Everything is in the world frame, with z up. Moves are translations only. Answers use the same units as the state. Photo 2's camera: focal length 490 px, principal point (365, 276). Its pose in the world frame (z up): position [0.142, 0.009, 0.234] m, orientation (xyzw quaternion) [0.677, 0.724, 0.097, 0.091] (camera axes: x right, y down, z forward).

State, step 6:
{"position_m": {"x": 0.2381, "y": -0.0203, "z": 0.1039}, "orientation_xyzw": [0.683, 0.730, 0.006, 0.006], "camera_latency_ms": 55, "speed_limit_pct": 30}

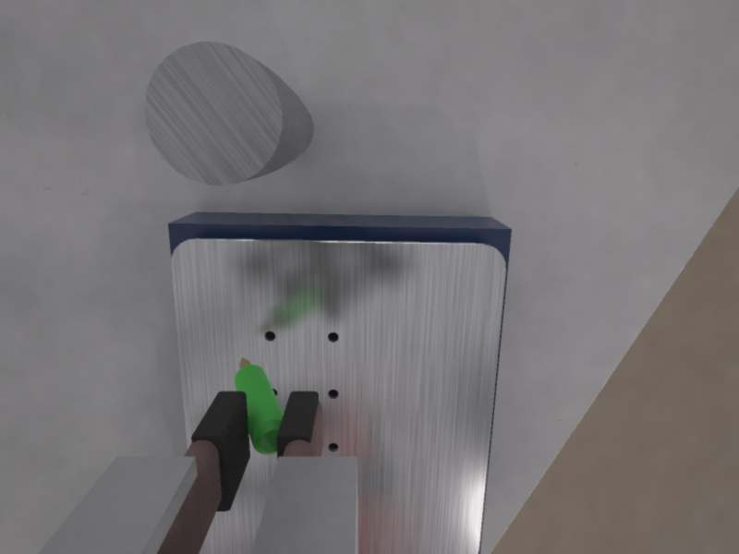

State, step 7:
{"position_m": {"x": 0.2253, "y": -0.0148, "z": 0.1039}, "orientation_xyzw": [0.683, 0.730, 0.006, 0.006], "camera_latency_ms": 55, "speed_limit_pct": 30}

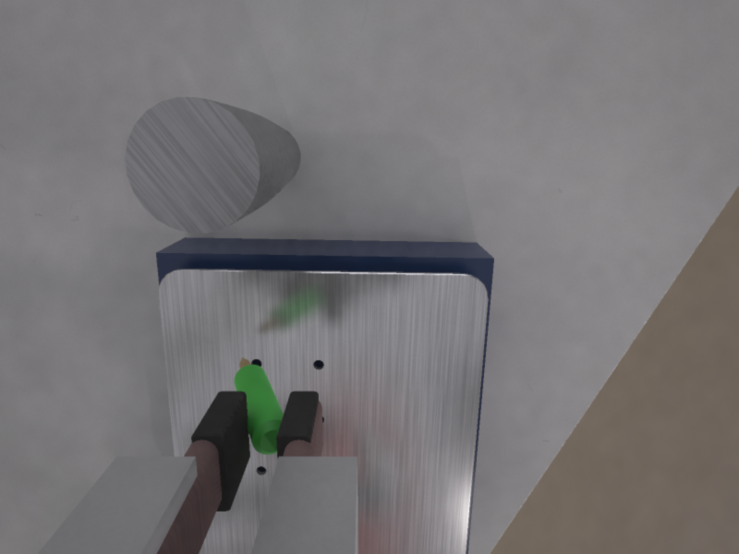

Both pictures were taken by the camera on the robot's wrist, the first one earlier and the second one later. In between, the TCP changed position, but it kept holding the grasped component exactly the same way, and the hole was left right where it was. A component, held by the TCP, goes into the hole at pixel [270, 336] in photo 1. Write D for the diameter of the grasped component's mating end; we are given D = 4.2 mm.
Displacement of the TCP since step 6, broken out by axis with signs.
{"x": -0.0128, "y": 0.0055, "z": 0.0000}

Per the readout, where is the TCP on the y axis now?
-0.0148 m
